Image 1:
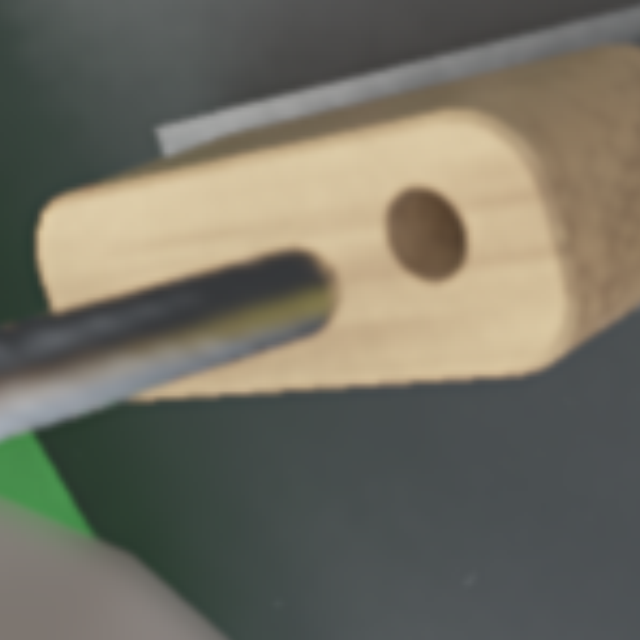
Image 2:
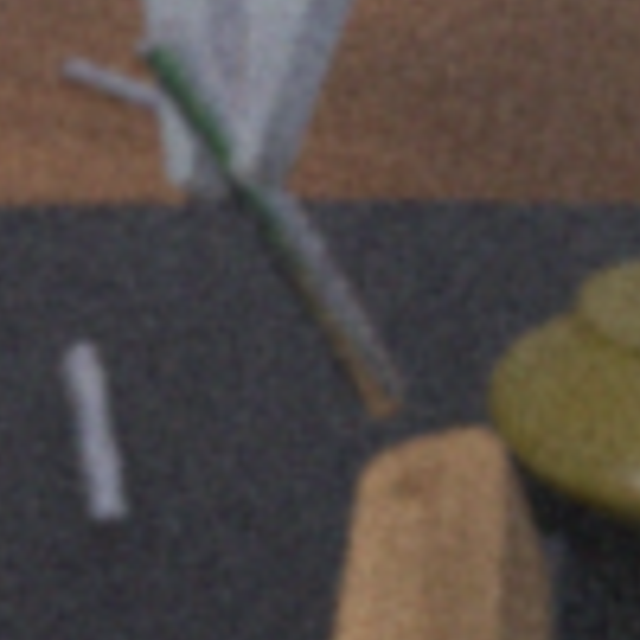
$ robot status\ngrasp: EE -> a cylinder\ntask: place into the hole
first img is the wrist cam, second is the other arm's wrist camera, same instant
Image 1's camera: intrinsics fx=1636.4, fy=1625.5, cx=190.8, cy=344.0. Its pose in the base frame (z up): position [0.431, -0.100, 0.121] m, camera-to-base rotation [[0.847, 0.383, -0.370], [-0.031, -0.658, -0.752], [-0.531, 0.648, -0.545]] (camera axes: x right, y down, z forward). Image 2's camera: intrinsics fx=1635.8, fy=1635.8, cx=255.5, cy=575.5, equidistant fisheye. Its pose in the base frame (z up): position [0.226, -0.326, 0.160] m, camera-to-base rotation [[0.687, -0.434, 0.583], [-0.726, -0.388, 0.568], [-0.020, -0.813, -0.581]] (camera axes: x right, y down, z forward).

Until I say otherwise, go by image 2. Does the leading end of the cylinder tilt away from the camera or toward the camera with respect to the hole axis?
Away
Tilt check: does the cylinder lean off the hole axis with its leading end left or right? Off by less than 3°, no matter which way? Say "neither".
Right
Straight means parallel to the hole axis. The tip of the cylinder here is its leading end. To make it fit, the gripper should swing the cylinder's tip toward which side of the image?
Left
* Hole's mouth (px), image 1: [425, 234]
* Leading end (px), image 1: [328, 282]
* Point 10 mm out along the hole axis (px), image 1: [353, 271]
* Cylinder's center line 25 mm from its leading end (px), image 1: [67, 362]
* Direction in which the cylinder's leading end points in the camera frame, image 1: [0.79, -0.25, 0.56]
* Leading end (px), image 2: [388, 409]
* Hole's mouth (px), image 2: [417, 481]
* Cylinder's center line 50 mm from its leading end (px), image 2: [223, 136]
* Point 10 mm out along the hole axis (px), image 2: [395, 426]
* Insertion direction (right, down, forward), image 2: [0.37, 0.78, 0.50]
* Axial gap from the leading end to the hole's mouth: 13.0 mm
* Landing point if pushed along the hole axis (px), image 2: [417, 482]
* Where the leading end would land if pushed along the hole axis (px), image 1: [424, 234]
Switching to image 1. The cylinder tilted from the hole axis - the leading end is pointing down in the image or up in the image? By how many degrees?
Down, 8°
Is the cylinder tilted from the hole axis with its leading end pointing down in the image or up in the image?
Down
